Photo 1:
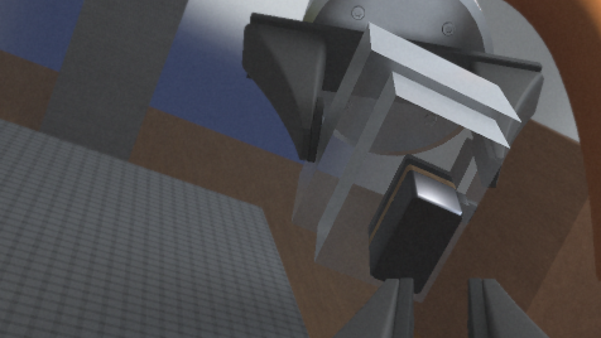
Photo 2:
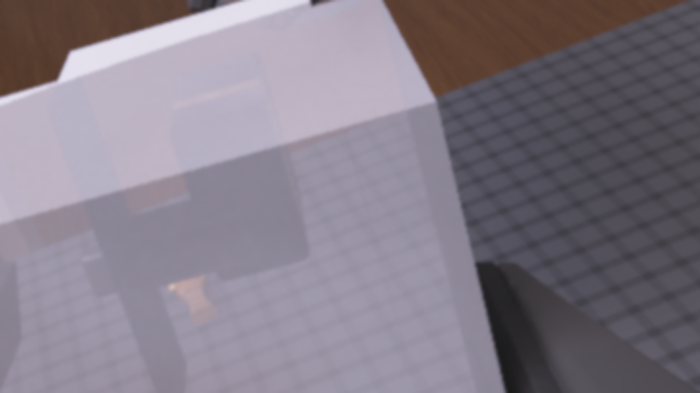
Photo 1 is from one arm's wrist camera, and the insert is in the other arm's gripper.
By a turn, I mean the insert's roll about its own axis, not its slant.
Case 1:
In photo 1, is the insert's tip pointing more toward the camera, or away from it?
Toward
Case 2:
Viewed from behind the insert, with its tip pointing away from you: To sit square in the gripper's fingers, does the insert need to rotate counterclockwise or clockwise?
Clockwise
